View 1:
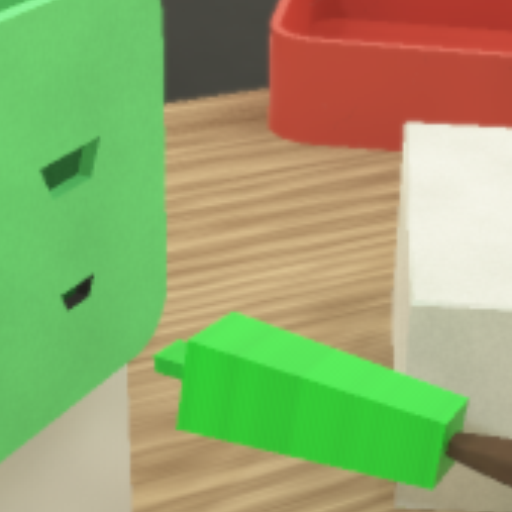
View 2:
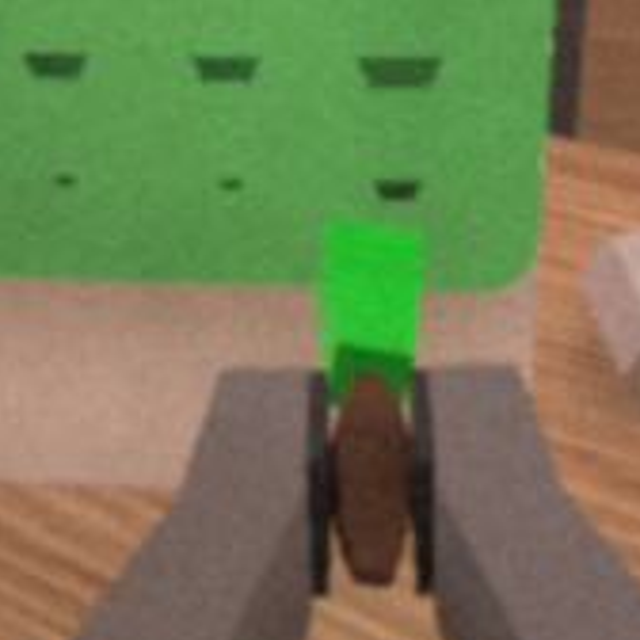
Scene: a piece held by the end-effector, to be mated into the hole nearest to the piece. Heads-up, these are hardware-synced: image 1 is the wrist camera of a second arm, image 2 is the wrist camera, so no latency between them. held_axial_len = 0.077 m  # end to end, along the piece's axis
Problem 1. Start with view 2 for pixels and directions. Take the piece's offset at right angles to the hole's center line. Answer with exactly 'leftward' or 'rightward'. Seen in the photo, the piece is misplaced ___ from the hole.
leftward
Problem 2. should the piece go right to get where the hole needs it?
yes
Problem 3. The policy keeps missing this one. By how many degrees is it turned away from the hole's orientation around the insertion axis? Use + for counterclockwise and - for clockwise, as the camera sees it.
-10°
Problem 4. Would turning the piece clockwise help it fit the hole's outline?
No.
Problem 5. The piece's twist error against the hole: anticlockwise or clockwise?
The twist error is clockwise.
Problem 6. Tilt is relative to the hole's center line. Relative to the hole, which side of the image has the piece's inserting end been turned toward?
Left
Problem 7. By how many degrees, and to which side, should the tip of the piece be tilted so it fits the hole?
5° to the right
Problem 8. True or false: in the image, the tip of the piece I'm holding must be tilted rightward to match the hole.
True
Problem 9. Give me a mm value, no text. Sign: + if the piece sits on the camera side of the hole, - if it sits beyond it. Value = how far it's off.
-3.5
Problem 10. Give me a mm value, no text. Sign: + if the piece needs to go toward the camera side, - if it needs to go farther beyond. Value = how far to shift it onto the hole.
3.5
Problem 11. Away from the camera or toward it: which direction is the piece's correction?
Toward the camera.
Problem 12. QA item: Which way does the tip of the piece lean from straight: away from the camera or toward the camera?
The tip leans 2° toward the camera.
